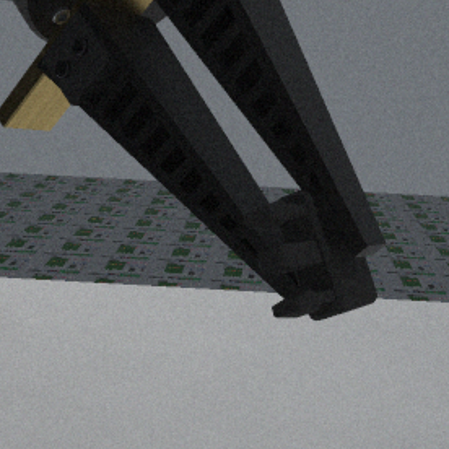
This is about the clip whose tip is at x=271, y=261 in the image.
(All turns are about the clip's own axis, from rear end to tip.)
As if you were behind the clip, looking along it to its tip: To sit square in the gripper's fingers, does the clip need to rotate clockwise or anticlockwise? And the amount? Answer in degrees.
Clockwise, 20°
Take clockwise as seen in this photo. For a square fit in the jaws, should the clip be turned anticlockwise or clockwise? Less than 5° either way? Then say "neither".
Anticlockwise
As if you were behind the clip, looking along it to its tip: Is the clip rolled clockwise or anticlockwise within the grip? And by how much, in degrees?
Anticlockwise, 20°
